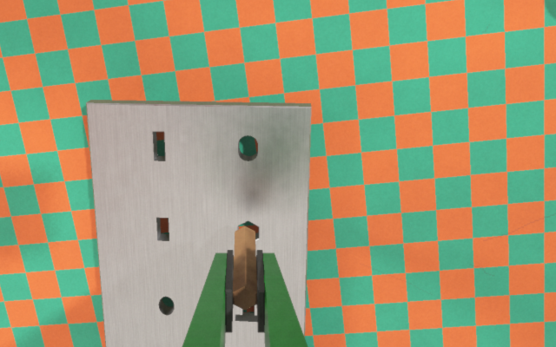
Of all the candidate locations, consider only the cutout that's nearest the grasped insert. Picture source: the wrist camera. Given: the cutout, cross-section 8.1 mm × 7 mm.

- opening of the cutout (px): (248, 232)
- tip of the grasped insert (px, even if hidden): (244, 235)
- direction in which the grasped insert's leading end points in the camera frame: [0.00, -0.27, 0.96]
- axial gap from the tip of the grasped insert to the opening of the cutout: 11 mm
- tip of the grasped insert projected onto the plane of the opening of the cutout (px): (247, 217)
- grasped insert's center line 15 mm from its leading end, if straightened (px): (240, 263)
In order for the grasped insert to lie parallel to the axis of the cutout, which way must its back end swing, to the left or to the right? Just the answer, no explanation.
left
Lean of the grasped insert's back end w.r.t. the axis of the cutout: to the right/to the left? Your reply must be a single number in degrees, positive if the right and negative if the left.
5
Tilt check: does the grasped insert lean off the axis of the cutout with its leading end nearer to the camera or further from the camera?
nearer
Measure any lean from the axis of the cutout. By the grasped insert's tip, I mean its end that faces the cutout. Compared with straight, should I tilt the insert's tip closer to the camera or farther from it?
Farther from the camera.
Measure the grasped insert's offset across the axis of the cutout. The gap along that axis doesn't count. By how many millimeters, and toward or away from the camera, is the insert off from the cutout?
5 mm toward the camera.
